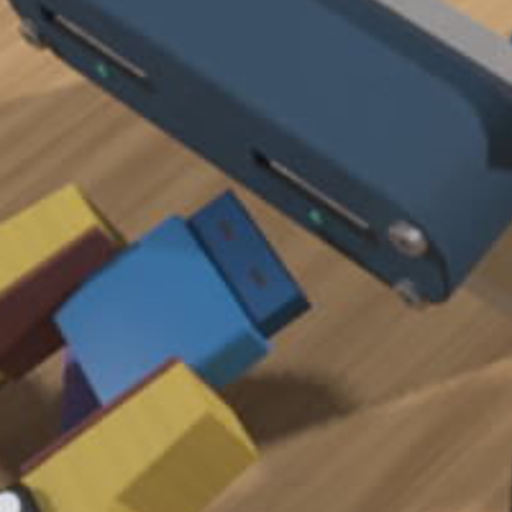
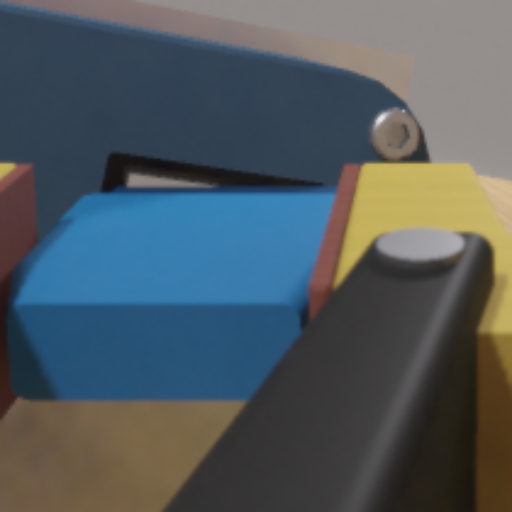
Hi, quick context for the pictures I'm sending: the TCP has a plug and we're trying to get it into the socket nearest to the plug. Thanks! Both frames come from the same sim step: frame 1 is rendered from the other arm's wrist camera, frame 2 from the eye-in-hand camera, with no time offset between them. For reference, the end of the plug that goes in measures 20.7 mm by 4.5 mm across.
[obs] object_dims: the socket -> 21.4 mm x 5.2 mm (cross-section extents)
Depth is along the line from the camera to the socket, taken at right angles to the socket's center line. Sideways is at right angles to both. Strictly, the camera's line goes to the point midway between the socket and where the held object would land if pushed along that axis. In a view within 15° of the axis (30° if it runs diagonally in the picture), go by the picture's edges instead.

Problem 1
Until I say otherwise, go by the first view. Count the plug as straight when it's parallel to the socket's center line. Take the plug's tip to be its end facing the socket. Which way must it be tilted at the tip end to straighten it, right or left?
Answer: left

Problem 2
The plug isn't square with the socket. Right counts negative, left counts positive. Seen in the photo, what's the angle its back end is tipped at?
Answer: 12°

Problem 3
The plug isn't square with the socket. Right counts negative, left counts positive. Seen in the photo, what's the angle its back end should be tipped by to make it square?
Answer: -12°

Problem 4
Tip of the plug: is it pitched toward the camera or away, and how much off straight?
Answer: Toward, 19°

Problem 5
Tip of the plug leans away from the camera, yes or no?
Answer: No
